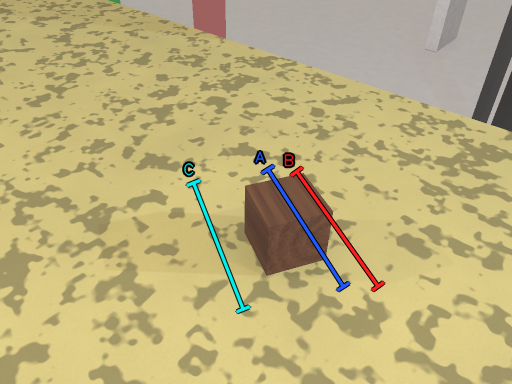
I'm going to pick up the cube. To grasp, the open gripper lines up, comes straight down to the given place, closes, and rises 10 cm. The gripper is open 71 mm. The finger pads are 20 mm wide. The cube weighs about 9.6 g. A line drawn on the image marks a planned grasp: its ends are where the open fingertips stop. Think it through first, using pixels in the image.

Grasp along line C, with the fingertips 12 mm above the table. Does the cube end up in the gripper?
Open fingertips: [193, 182] and [243, 309]
Way in: clear.
Between the pads: nothing. They close 5 mm to the side of it.
Answer: No
